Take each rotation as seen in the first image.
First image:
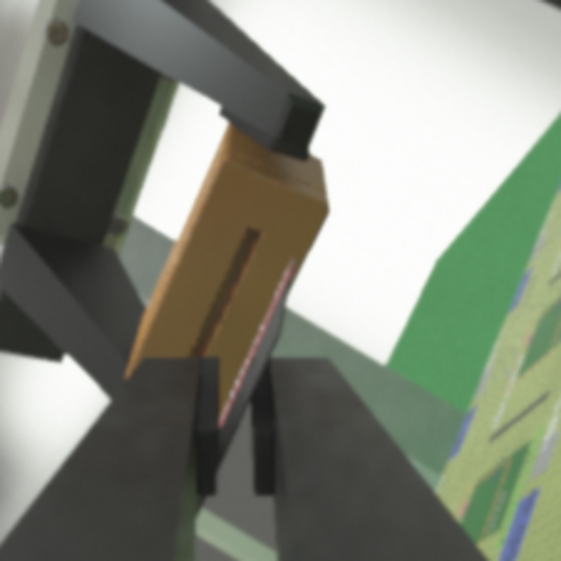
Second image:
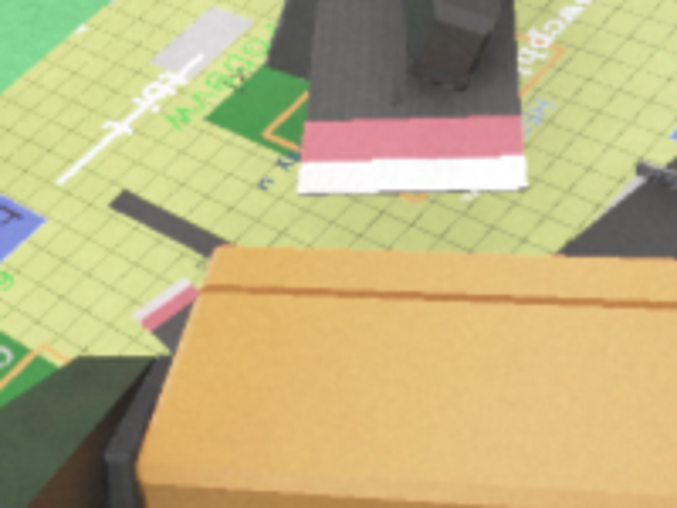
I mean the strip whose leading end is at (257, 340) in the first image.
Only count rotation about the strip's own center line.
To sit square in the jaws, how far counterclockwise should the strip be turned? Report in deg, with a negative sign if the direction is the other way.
23
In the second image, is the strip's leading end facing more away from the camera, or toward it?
toward
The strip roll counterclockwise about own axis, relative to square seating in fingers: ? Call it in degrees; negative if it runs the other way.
-23
